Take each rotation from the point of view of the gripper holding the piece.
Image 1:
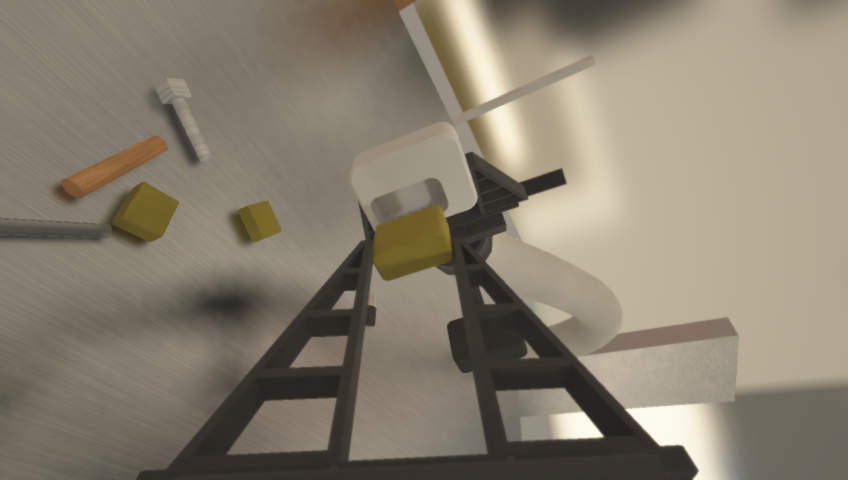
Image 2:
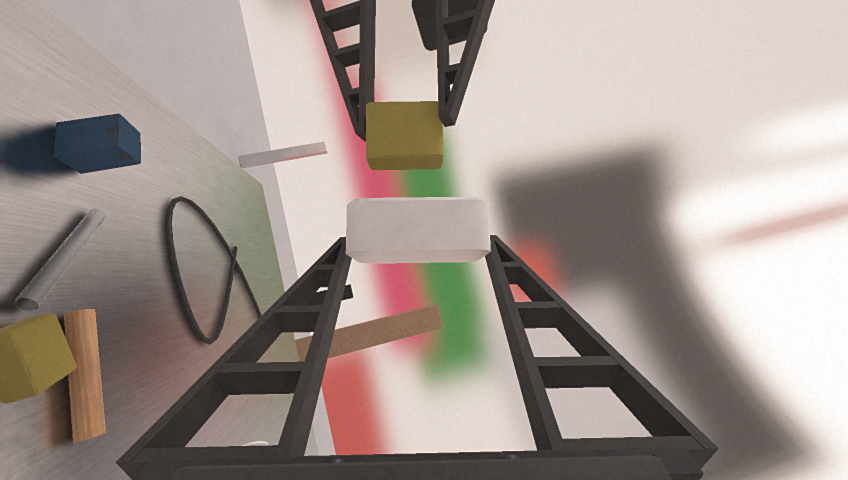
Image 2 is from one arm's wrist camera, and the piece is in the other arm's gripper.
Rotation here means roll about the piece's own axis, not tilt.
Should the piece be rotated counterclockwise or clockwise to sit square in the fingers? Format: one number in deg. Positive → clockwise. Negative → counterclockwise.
20
